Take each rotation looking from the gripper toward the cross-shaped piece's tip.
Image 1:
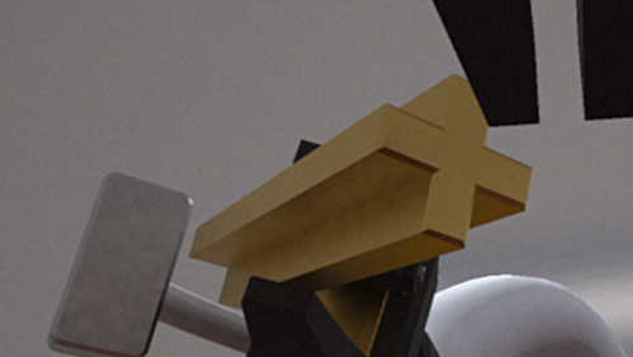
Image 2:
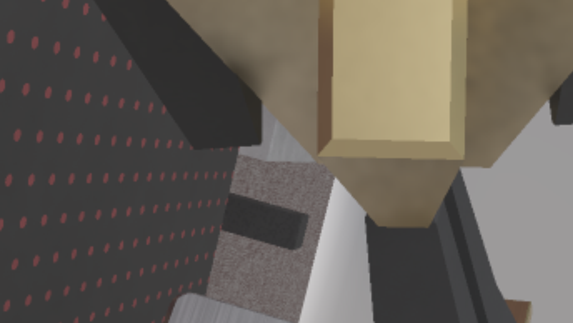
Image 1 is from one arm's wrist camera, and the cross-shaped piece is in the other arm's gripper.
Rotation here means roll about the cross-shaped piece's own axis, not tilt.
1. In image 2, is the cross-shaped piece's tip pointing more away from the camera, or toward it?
Away
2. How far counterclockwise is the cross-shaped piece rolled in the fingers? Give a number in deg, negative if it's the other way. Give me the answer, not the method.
-5
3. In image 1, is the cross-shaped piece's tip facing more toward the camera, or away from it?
Toward
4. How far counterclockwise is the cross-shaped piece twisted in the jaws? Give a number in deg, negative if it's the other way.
-5
